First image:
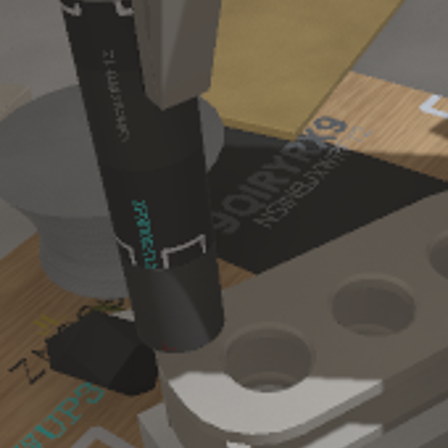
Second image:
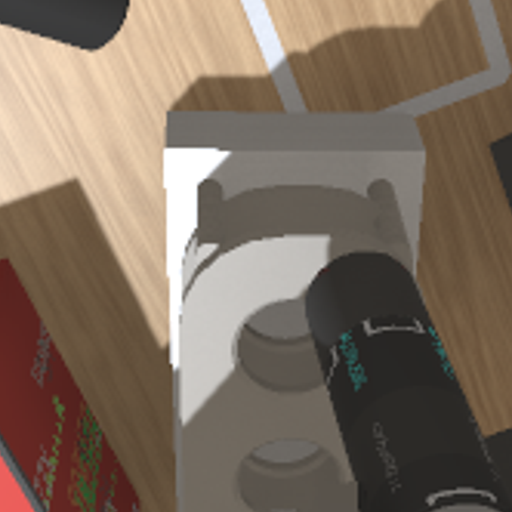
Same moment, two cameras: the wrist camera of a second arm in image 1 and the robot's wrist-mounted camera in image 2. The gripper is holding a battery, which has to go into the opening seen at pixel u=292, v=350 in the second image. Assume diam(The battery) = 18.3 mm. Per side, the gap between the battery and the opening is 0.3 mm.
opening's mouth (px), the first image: [267, 355]
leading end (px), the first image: [181, 324]
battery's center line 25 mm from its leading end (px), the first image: [162, 219]
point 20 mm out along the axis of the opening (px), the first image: [266, 285]
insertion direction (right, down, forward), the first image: [0.07, 0.62, 0.78]
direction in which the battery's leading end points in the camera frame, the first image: [0.11, 0.67, 0.73]
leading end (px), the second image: [360, 301]
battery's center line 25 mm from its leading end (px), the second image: [391, 384]
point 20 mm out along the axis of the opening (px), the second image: [299, 414]
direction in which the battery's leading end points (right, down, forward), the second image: [-0.17, -0.57, 0.80]
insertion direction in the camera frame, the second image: [-0.09, -0.57, 0.82]
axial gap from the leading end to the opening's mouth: 0.93 cm
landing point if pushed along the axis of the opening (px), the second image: [355, 274]
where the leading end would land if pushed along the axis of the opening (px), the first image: [185, 355]
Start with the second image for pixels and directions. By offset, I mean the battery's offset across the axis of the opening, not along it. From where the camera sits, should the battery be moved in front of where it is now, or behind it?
behind
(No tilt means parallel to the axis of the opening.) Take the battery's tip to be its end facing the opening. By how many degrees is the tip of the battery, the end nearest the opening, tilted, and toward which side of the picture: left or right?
5° to the left
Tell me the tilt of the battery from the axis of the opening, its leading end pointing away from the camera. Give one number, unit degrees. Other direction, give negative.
-1
